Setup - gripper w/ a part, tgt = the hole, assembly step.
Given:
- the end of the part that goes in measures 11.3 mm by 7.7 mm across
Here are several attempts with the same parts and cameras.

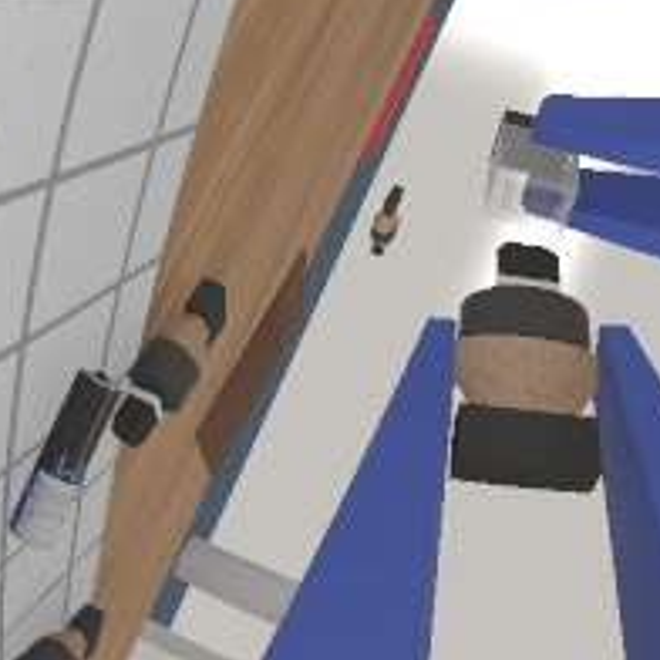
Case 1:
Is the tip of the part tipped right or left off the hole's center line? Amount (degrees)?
left, 2°
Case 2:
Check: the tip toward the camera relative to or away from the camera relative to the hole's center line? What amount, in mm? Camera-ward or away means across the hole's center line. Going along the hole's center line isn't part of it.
away, 1.5 mm
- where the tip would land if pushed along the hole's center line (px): (527, 208)

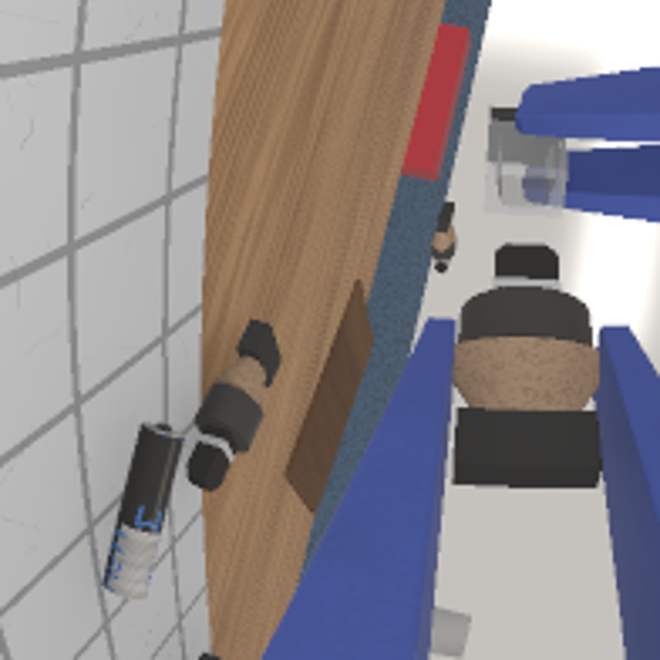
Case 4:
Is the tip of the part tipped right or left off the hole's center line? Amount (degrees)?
0°
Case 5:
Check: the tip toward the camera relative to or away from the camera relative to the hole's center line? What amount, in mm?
0.0 mm
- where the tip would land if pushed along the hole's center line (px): (525, 192)

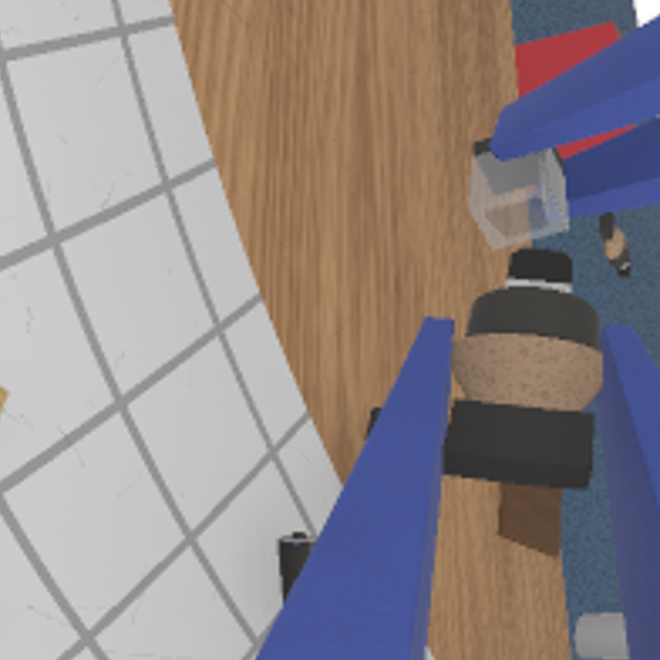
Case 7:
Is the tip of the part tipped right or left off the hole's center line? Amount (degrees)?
right, 5°
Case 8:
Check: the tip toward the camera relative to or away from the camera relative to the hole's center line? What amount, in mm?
away, 1.0 mm
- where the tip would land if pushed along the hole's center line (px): (540, 221)

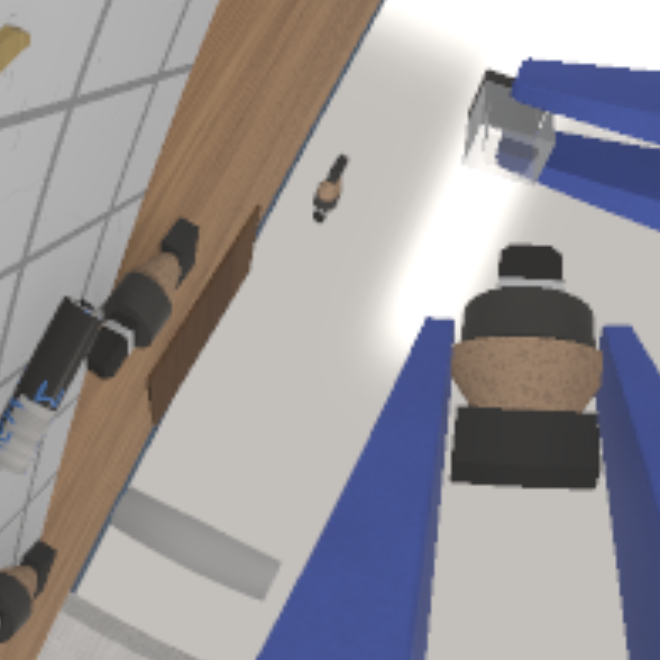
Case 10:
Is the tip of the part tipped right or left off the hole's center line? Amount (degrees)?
right, 1°
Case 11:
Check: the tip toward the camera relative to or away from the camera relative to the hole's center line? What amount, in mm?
away, 2.3 mm
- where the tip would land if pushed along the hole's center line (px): (529, 163)

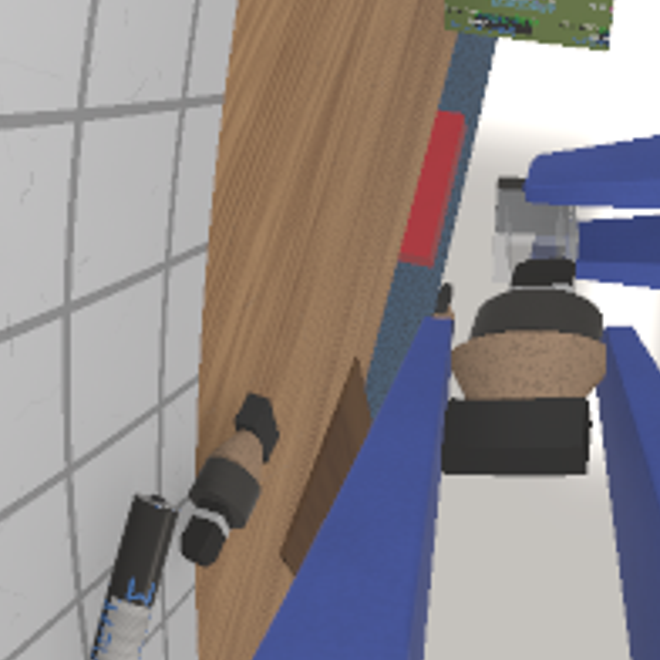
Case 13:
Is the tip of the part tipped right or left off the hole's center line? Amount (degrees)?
right, 8°
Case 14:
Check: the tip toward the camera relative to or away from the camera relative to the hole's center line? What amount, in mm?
toward, 4.8 mm
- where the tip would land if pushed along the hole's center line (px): (547, 241)
